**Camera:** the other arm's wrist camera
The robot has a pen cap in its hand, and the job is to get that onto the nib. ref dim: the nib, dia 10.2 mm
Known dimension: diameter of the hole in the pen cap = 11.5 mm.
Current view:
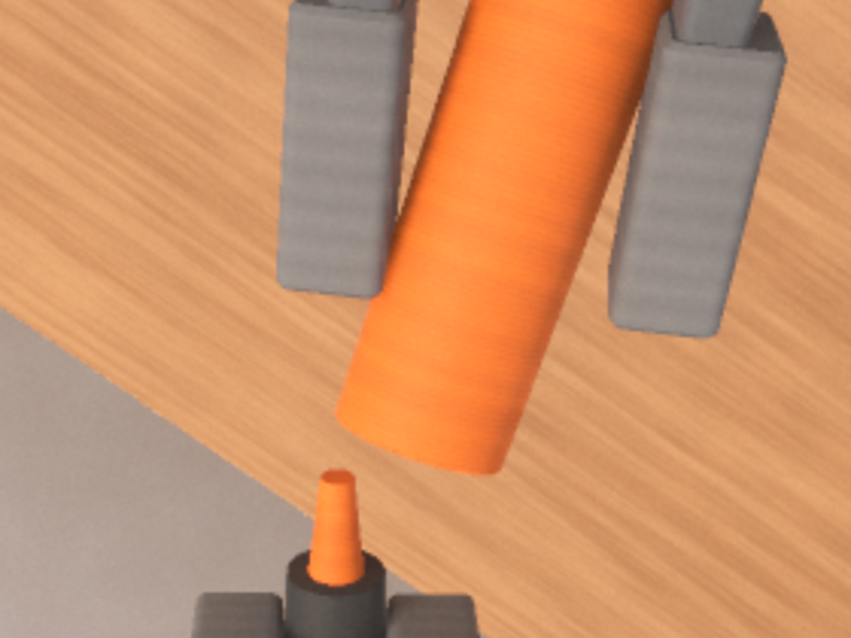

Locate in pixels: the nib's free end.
x=337, y=476
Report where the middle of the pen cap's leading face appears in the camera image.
x=417, y=443
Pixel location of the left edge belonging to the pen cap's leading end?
x=333, y=415
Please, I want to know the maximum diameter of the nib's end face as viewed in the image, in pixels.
34 px
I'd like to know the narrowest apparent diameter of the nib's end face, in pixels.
16 px
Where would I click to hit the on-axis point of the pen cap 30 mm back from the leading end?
x=548, y=71
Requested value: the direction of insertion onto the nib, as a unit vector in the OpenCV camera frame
[0.00, 0.81, 0.58]
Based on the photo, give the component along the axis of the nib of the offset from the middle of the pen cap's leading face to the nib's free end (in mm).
6 mm
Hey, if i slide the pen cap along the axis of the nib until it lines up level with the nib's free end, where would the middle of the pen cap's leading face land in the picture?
x=414, y=502
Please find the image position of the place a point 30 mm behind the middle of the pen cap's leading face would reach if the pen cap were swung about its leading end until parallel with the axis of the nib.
x=436, y=60
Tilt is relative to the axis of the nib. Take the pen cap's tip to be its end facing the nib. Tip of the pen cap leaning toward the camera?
Yes
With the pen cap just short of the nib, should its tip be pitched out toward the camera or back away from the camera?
Back away from the camera
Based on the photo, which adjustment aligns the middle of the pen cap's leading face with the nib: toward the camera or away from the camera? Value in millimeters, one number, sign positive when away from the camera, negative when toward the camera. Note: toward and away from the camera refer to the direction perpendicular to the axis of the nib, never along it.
4
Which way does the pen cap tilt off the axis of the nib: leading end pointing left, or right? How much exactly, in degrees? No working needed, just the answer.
left, 17°
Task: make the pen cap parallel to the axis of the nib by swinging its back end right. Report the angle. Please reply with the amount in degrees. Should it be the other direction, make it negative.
-17
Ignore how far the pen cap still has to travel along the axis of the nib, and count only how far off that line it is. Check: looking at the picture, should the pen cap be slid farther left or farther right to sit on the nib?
Farther left
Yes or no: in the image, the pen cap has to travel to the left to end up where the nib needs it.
Yes
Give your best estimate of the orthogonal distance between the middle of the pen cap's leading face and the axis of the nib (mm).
8 mm
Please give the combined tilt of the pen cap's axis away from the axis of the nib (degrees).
22°
